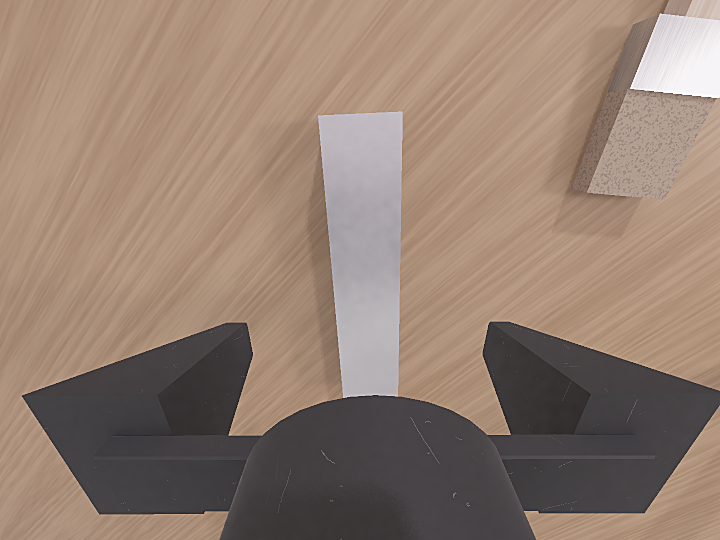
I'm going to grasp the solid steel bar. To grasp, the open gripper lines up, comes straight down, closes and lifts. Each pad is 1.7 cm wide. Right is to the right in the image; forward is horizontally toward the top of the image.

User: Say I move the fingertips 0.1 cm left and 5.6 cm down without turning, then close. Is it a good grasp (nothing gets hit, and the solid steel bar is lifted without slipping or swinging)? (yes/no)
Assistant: yes

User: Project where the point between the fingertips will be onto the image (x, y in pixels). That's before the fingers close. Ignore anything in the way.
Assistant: (364, 279)

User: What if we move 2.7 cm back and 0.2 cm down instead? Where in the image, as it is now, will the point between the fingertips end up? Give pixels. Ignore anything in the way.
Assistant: (366, 382)

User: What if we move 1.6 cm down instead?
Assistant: (367, 316)

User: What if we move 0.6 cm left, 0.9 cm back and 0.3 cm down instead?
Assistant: (352, 350)

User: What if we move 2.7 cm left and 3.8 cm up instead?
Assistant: (281, 416)
